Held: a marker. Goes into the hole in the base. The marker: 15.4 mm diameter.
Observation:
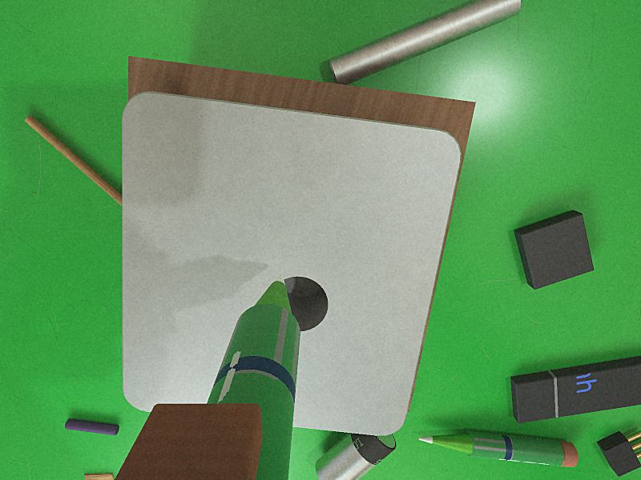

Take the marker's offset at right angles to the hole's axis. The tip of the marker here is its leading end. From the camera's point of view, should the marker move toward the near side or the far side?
Toward the far side.
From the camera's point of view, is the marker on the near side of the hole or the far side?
The near side.
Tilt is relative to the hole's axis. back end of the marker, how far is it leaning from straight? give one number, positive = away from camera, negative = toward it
+2°
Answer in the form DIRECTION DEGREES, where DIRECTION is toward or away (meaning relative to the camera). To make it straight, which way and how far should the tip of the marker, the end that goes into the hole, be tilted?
away 2
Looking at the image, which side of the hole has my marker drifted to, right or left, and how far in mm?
Left, 7.3 mm
